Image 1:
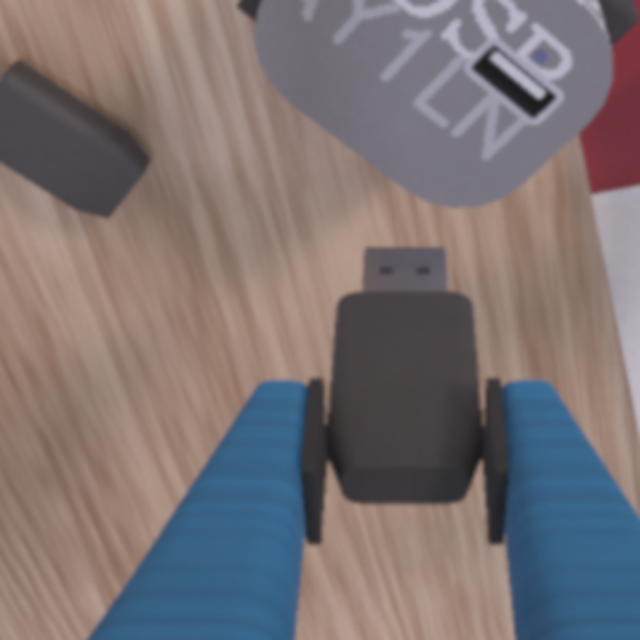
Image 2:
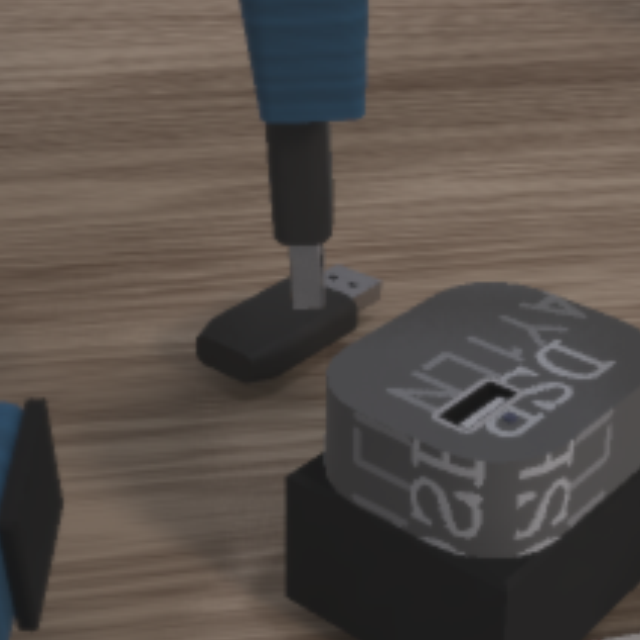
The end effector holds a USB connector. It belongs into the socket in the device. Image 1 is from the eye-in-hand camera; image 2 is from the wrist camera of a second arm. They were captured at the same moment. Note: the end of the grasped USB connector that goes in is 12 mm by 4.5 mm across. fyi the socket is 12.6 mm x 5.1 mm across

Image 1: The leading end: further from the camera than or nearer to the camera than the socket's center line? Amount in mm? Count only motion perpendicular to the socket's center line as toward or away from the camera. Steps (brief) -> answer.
Image 1: leading end at (404, 258), socket at (514, 82)
Image 2: leading end at (309, 288), socket at (478, 404)
Let g be the gap along the axis, d the offset away from image 1's camera, and s the offset to the right in image 1
s ≈ -15.4 mm
In image 1 it looks 24.1 mm out along the axis: 0.43 g + 0.9 d + 0.1 s = 24.1
In image 2 it looks 14.9 mm out along the axis: 0.85 g - 0.07 d - 0.53 s = 14.9
Solving: g = 9.9 mm, d = 23.8 mm
=> 23.8 mm further
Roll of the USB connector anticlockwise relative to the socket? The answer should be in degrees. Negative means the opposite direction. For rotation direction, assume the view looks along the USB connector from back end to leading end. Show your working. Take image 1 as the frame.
Across its leading end, its midline runs from (364, 258) to (445, 258)
Matched to the socket, that would run from (373, 237) to (435, 278)
So it's rolled about 40° anticlockwise
=> +40
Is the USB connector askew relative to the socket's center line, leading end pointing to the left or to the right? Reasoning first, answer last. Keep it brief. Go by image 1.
Leading end at (404, 258)
30 mm back along its center line: (404, 408)
If it were straight, that would be at (392, 397)
The difference has a component of 11.9 px to the right
At about 8.02 px/mm, that's 11.9 / 8.02 = 1.5 mm
Its back end leans asin(1.5 / 30) = 3° that way, so its leading end points to the left
=> left
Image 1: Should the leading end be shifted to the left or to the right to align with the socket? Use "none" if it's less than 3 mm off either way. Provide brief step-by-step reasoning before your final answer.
Leading end at (404, 258), socket at (514, 82)
Gap along the axis ≈ 9.9 mm
Pushed straight in, it lands at (408, 221)
Its miss has a component of 103.5 px to the left
Scale that way ≈ 6.73 px/mm
Offset = 103.5 / 6.73 = 15.4 mm
=> right
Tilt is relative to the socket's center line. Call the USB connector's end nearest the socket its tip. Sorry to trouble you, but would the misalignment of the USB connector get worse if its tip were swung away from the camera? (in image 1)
No
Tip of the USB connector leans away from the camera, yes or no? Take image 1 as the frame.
No
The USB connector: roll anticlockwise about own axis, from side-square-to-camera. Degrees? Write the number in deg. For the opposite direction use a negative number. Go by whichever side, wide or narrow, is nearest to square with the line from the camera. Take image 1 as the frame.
0
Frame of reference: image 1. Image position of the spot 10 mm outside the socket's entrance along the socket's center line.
(516, 114)
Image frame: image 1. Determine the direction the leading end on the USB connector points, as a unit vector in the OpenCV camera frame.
[0.00, -0.59, 0.81]
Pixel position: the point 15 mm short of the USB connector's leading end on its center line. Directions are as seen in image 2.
(303, 196)
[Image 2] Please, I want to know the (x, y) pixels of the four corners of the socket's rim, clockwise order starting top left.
(436, 416), (489, 380), (518, 393), (466, 430)
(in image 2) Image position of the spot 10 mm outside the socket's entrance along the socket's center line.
(482, 342)
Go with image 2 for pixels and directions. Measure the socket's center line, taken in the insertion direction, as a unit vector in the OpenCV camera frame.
[-0.02, 0.92, 0.40]
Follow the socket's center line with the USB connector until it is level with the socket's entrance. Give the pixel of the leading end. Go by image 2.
(308, 347)
